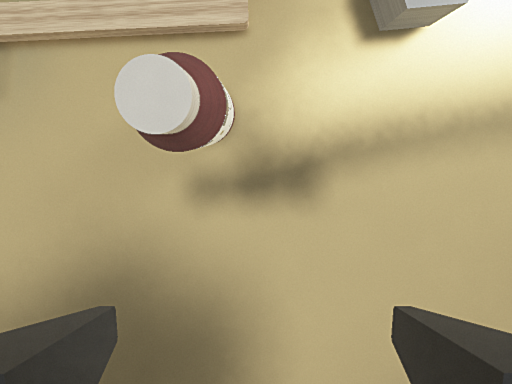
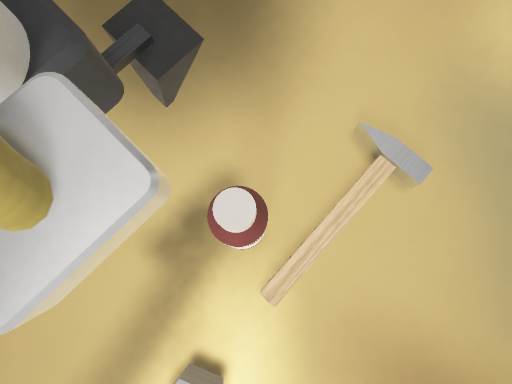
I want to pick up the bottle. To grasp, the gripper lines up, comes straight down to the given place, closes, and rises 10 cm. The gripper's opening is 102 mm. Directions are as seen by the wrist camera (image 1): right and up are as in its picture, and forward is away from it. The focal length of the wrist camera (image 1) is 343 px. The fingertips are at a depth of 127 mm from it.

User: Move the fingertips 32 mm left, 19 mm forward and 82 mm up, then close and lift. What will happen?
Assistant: It's held firmly, and lifts cleanly.

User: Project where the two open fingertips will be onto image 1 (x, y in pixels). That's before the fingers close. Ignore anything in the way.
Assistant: (58, 112) and (298, 113)

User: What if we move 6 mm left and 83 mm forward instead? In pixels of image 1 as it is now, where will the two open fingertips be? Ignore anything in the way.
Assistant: (162, 271) and (328, 270)
